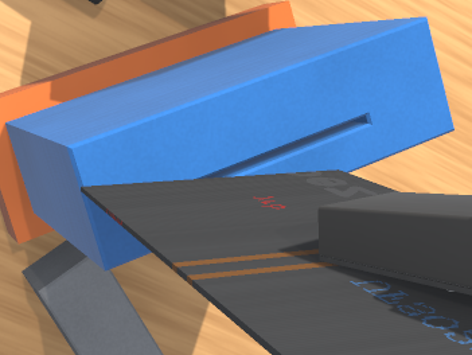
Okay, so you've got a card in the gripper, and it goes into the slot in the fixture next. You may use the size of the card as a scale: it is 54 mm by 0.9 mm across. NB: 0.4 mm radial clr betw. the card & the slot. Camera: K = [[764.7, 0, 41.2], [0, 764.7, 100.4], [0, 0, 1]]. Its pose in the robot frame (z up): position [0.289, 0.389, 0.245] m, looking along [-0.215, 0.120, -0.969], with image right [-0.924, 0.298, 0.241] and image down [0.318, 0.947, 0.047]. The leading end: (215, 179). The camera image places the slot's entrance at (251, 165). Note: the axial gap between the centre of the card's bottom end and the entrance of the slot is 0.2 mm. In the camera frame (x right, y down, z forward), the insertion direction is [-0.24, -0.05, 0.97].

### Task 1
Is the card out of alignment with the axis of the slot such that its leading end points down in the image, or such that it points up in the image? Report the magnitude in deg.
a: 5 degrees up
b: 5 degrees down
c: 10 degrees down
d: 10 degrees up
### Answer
a
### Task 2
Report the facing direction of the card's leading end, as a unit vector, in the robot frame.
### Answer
[-0.02, -0.09, -1.00]
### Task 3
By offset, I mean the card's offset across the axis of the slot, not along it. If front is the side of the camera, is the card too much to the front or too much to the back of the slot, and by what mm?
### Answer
Too much to the front, 6.8 mm.
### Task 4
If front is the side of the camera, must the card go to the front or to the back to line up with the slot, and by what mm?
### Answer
To the back, 6.8 mm.
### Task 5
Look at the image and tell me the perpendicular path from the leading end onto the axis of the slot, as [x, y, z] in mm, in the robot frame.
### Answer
[-8.3, 0.0, 0.0]
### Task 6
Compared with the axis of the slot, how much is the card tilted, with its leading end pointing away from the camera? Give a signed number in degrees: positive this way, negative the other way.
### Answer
-2
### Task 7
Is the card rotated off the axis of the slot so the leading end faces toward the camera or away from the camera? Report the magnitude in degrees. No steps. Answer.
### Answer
2 degrees toward
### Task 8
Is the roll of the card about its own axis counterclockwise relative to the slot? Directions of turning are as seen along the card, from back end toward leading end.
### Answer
no
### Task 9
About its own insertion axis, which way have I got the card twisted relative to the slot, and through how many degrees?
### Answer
Clockwise, through 16 degrees.
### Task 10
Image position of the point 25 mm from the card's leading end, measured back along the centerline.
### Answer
(286, 216)
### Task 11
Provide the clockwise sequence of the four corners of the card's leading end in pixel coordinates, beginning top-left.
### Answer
(87, 185), (332, 169), (331, 174), (87, 190)
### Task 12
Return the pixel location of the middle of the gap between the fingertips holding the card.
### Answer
(359, 263)
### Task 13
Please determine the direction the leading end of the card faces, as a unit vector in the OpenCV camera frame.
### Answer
[-0.24, -0.14, 0.96]
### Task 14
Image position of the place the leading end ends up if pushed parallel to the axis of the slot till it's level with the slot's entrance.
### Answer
(214, 179)
